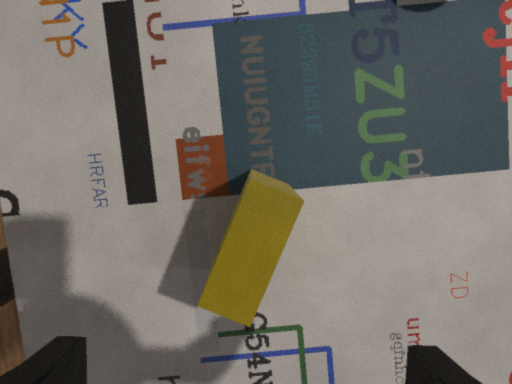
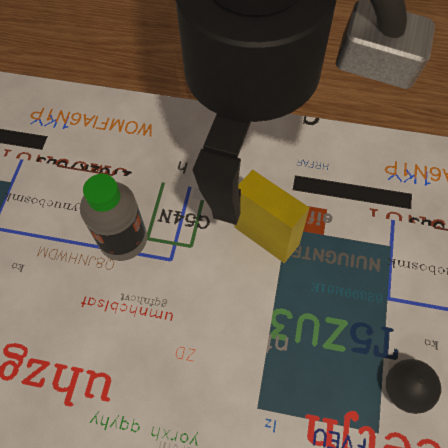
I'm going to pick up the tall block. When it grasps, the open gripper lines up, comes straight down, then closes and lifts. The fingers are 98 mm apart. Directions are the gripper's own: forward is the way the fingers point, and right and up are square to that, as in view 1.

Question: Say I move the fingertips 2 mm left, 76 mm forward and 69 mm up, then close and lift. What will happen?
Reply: The fingers miss it, and close on air.

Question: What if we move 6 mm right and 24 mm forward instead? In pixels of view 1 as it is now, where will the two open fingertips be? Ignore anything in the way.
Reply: (130, 329) and (397, 336)

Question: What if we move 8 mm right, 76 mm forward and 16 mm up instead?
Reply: (166, 251) and (367, 257)

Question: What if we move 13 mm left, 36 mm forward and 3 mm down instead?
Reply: (90, 322) and (339, 329)

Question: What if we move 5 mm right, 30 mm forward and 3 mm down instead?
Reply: (132, 331) and (389, 338)
